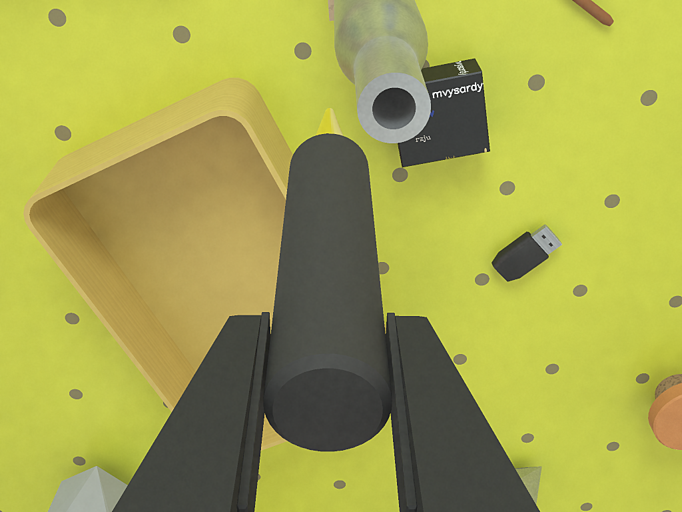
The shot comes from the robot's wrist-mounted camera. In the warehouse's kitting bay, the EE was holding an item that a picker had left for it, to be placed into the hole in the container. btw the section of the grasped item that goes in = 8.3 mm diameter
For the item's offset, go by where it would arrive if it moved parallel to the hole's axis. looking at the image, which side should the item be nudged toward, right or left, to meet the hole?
right
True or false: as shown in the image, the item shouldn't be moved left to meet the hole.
True
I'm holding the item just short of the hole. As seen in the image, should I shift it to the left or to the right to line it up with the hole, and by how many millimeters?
To the right, 13 mm
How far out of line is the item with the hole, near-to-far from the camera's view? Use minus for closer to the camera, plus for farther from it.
-4 mm
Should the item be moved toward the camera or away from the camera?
away from the camera
